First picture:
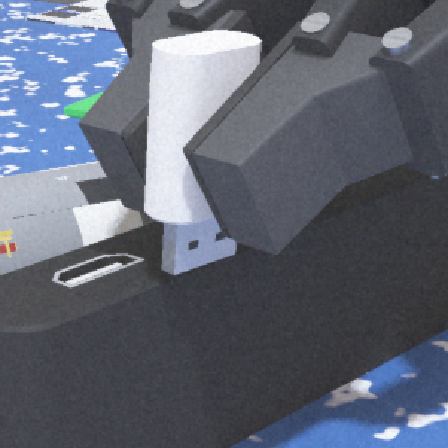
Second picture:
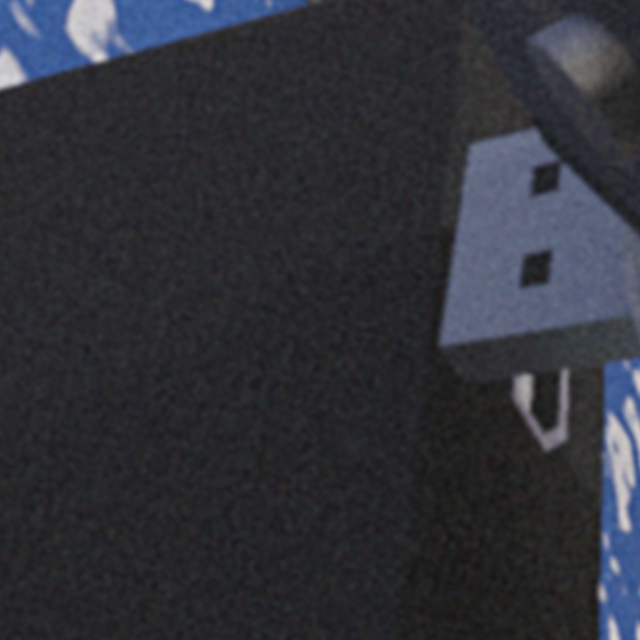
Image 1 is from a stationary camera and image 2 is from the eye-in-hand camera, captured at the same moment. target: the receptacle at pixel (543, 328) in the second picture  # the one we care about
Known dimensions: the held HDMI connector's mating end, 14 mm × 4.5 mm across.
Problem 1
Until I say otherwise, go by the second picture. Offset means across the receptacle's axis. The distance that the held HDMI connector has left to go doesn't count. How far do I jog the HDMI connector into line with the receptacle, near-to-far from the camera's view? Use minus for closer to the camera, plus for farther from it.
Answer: +16 mm

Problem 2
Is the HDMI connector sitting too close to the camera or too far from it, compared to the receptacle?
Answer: Too close

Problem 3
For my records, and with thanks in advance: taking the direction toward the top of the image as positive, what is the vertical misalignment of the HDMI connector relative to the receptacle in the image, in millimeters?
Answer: +3 mm

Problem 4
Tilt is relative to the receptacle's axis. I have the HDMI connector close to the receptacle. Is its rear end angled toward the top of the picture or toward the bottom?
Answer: Top

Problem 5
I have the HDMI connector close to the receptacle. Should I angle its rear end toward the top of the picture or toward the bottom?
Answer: Bottom

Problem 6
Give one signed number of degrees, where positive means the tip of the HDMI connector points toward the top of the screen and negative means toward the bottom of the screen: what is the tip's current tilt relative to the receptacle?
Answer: -2

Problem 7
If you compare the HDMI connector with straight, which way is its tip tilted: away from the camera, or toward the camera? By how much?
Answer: Away from the camera, 4 degrees
